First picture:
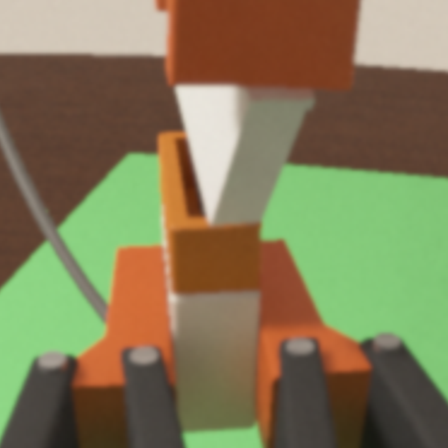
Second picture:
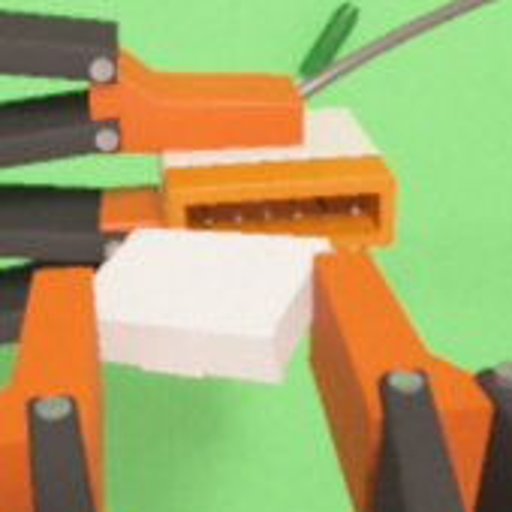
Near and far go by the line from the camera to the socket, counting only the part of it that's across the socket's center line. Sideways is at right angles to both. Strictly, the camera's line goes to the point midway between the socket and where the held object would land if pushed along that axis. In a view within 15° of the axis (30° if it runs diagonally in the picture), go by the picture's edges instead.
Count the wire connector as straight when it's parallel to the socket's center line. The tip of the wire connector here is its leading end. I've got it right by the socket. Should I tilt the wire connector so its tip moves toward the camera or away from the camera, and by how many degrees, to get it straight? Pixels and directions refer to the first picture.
Tip toward the camera, 29.6°
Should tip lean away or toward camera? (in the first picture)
toward
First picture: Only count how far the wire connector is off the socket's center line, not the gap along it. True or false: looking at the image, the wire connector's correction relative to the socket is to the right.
False
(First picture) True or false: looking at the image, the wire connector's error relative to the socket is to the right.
True
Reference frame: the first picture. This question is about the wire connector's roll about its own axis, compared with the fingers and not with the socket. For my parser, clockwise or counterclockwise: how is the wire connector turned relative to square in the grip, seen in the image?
counterclockwise
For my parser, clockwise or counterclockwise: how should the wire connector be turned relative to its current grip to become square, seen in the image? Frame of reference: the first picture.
clockwise
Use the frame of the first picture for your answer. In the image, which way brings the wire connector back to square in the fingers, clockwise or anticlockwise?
clockwise
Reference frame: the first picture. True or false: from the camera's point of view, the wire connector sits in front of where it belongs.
True
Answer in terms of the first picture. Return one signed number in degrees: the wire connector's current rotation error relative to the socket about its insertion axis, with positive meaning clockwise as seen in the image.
-9.0
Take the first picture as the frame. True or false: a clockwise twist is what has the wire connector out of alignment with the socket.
False
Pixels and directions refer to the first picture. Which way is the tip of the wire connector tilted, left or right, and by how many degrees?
Left, 10.2 degrees
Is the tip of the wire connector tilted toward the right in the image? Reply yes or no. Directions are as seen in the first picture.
no
